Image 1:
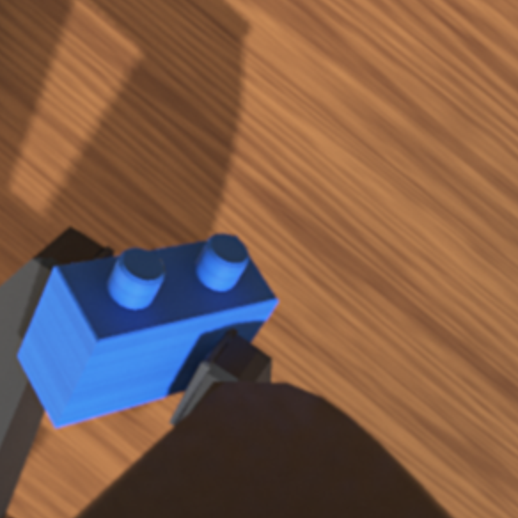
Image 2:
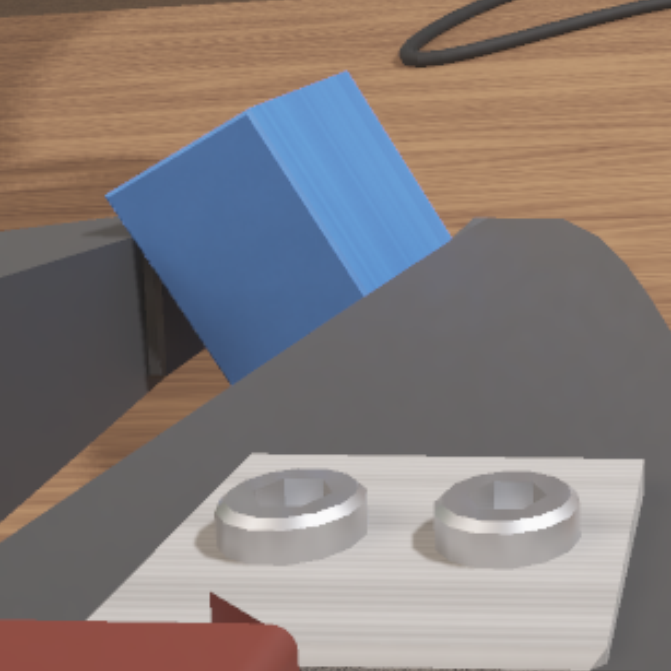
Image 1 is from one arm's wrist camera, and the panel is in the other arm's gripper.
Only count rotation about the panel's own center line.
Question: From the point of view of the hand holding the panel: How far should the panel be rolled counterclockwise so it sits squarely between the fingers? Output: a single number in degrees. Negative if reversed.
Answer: -31
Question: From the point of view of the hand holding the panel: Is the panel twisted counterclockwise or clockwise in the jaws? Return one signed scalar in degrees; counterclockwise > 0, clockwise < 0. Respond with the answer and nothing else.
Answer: 31
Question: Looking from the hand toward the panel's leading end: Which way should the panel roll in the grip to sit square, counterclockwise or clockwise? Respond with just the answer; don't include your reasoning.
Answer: clockwise
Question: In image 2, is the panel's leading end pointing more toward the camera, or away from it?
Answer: away
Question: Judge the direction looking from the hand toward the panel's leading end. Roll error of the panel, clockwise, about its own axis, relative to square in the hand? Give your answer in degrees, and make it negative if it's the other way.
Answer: -31
